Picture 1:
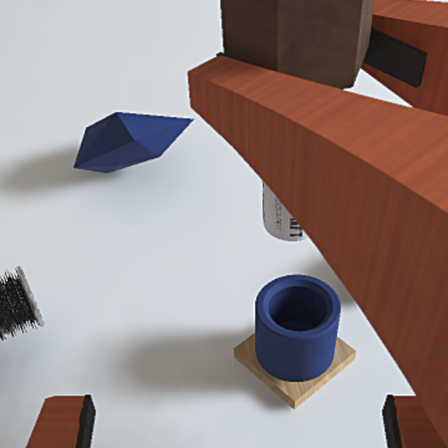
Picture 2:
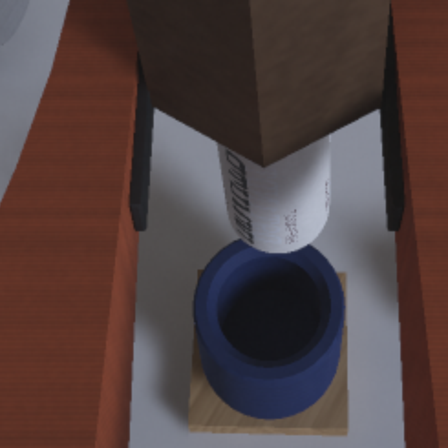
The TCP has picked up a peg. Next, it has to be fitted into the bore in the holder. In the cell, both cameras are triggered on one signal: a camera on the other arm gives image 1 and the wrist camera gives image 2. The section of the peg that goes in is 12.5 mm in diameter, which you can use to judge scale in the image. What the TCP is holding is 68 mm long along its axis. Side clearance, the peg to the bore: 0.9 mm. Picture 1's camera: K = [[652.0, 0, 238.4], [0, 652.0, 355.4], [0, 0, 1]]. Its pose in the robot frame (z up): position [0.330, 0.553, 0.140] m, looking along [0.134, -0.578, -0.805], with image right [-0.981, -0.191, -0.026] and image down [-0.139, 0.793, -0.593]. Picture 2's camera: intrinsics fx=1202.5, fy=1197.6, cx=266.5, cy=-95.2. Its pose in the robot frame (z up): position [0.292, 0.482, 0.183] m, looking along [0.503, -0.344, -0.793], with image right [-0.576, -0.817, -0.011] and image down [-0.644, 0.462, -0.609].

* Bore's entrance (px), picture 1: (297,304)
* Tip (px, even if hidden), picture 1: (292,223)
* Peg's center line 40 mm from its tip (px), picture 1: (297,43)
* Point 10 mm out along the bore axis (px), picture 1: (300,275)
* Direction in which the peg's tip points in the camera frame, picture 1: [0.04, 0.58, 0.81]
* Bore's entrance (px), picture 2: (268,304)
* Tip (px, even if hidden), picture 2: (278,206)
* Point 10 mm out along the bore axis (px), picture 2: (268,277)
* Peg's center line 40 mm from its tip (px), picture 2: (266,37)
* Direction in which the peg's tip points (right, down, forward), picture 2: [0.04, 0.61, 0.79]
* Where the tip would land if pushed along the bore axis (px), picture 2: (278,271)
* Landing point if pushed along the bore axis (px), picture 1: (288,291)
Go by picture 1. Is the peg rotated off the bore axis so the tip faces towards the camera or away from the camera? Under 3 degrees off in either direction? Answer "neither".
neither
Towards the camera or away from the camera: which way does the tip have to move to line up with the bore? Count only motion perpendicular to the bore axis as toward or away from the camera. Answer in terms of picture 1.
Towards
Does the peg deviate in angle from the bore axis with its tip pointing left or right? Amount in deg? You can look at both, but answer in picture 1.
Right, 1 degree
